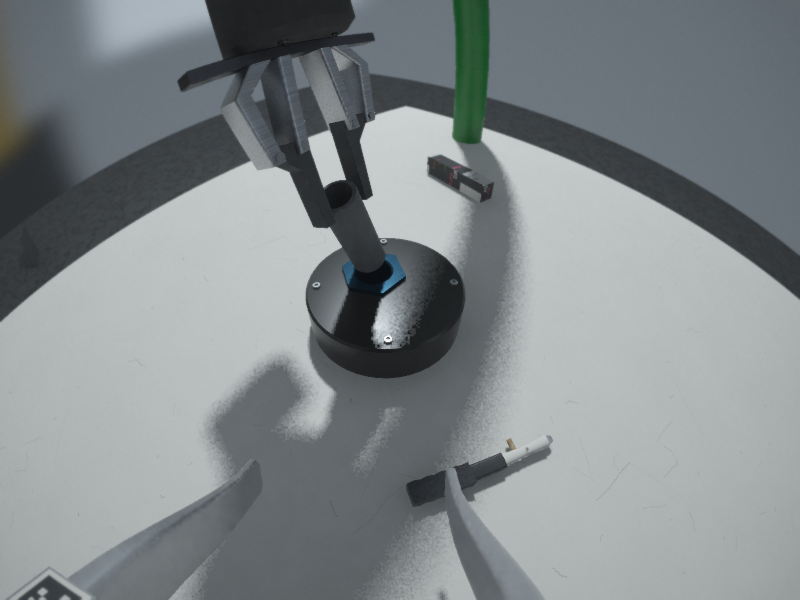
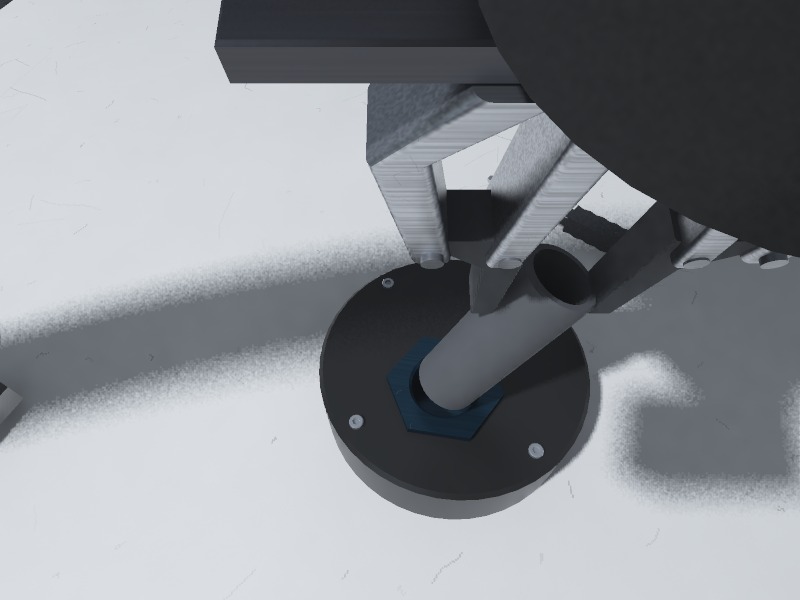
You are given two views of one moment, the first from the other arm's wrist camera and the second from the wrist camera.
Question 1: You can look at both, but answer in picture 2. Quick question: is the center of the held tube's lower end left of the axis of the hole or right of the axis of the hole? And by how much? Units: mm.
right, 0.8 mm
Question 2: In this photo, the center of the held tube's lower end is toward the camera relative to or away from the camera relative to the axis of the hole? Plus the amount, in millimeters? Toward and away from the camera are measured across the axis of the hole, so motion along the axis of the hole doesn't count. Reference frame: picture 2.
toward, 3.2 mm
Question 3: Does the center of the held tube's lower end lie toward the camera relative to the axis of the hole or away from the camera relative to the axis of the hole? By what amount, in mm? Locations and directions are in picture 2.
toward, 3.2 mm
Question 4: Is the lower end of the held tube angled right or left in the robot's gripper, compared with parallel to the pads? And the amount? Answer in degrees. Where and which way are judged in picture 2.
left, 23.0°
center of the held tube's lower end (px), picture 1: [368, 257]
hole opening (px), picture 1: [373, 270]
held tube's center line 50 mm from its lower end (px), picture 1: [345, 212]
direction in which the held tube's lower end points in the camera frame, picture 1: [0.19, 0.40, 0.90]
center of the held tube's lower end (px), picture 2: [447, 379]
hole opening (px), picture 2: [444, 384]
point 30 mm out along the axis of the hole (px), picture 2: [451, 343]
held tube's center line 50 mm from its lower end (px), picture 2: [529, 306]
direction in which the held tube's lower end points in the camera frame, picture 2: [-0.39, 0.54, 0.75]
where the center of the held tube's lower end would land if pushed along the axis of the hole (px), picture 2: [445, 392]
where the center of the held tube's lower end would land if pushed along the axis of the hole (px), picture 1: [369, 268]
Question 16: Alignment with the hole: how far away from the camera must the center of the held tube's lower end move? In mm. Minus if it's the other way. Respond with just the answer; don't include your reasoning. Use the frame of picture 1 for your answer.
-1.9
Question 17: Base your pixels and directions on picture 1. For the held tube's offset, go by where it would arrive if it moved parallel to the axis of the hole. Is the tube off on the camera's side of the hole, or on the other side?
the other side
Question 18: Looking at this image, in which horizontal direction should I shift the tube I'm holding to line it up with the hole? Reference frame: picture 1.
To the right.
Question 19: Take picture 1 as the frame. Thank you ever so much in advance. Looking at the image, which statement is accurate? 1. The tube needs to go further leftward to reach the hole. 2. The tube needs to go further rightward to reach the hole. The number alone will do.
2
